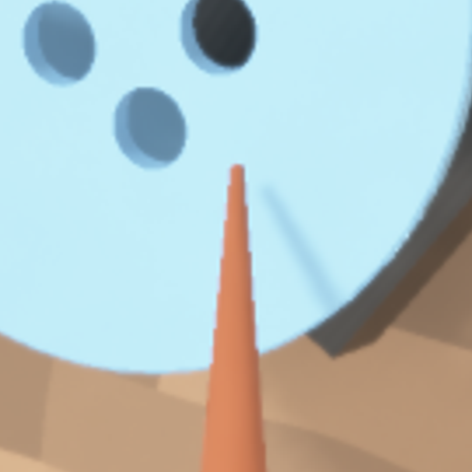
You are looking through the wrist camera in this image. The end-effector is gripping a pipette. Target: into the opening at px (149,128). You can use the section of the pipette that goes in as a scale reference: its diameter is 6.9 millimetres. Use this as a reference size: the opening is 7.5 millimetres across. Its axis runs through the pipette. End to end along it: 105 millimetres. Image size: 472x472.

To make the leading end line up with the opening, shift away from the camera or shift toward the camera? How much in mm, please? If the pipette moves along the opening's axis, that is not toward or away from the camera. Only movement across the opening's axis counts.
Away, 7 mm
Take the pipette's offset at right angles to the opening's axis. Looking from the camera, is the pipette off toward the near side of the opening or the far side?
Near side
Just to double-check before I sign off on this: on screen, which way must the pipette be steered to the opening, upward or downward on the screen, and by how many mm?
Upward, 7 mm
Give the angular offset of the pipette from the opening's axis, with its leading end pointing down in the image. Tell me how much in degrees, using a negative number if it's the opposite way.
-30
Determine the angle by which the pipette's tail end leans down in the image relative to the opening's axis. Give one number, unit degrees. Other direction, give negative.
30
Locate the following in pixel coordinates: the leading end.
[237, 169]
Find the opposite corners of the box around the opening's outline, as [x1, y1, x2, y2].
[112, 86, 186, 169]
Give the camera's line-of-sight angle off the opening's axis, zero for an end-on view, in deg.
25 degrees
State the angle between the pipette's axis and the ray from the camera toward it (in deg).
36 degrees
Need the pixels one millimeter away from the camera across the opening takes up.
9.8
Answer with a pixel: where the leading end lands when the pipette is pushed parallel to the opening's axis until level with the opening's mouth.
[250, 160]
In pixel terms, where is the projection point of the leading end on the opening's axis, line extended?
[134, 137]
